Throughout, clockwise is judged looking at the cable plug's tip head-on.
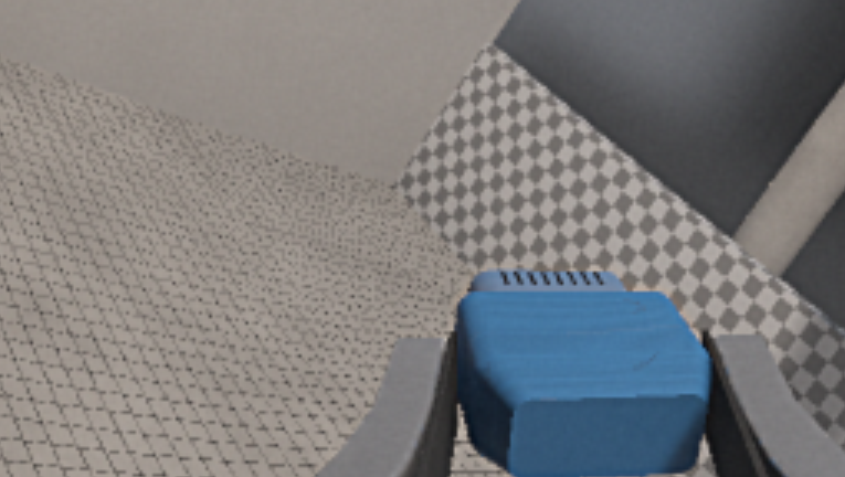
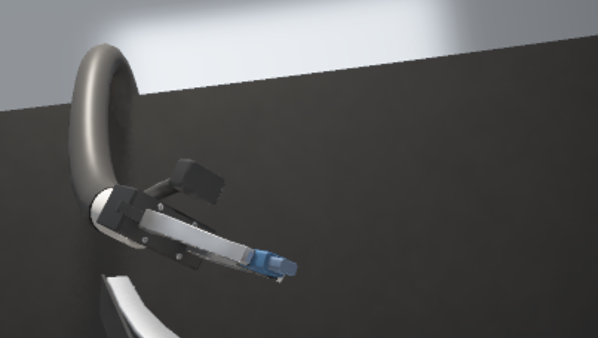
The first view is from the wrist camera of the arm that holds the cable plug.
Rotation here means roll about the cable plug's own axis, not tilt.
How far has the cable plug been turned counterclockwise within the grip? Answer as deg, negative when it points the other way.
6
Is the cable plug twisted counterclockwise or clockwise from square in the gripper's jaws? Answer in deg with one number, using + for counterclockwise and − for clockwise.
6
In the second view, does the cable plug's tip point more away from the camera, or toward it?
Toward
